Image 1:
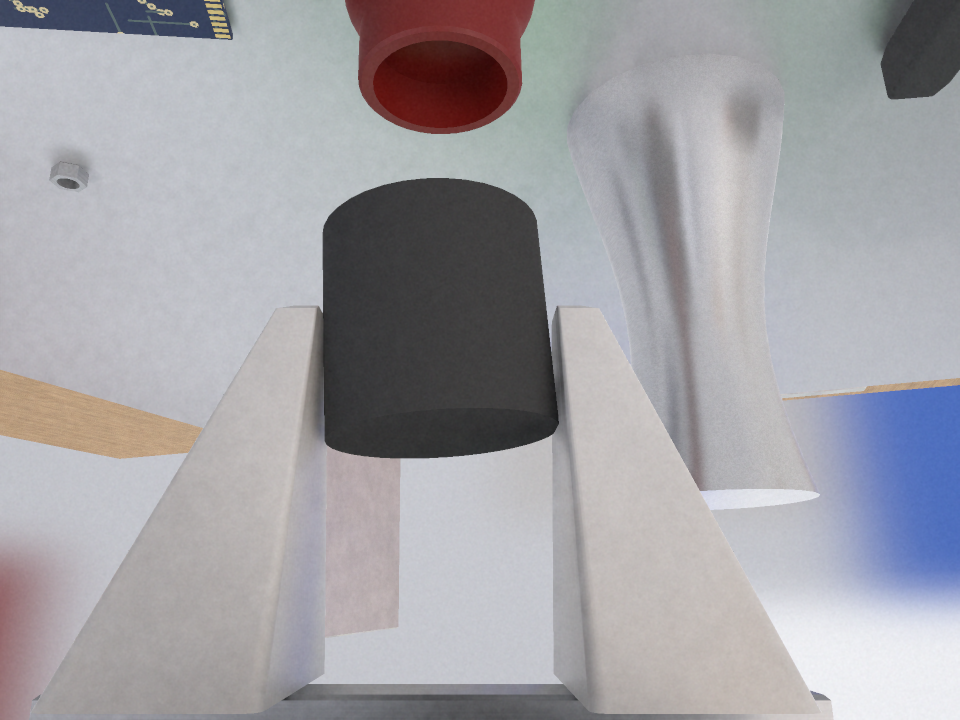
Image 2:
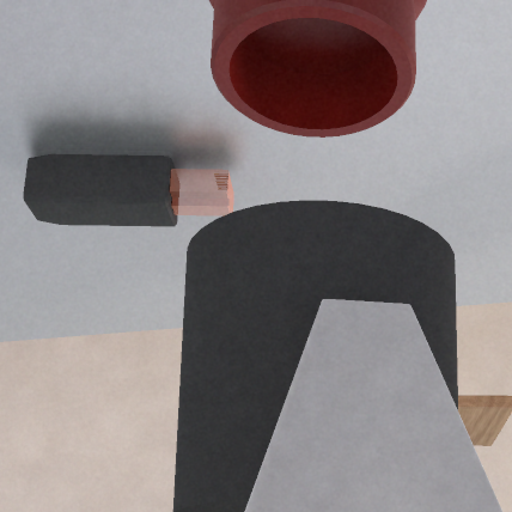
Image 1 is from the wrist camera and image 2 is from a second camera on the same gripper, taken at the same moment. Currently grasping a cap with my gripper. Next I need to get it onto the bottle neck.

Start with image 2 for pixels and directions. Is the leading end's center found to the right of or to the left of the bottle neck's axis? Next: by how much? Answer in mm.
Right, 1.5 mm
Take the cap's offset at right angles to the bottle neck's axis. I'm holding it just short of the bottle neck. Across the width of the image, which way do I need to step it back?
To the left.
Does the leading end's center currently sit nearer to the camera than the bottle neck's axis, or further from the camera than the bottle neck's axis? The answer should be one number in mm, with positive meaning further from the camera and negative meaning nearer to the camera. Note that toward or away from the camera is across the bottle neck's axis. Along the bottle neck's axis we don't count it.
-1.4
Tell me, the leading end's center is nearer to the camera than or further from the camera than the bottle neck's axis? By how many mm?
Nearer, 1.4 mm
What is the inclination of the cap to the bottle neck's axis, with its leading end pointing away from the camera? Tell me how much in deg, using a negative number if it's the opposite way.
-3.1
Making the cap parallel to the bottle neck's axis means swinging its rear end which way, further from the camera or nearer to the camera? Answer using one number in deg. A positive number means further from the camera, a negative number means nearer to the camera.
-3.1
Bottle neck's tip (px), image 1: (440, 87)
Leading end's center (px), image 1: (430, 234)
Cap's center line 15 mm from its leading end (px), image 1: (436, 331)
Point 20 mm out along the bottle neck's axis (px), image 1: (441, 201)
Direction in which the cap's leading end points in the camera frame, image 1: [-0.07, -0.95, 0.30]
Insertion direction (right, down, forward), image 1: [-0.02, -0.95, 0.30]
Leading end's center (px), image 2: (322, 262)
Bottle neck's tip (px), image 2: (314, 78)
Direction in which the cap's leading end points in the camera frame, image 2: [0.00, -0.97, 0.23]
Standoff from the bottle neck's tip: 26.1 mm
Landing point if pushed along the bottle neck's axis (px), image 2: (326, 71)
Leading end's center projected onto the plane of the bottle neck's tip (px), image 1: (430, 82)
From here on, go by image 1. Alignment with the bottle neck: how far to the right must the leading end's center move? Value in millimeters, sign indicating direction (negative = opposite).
1.6
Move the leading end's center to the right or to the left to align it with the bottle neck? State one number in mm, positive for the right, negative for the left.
1.6
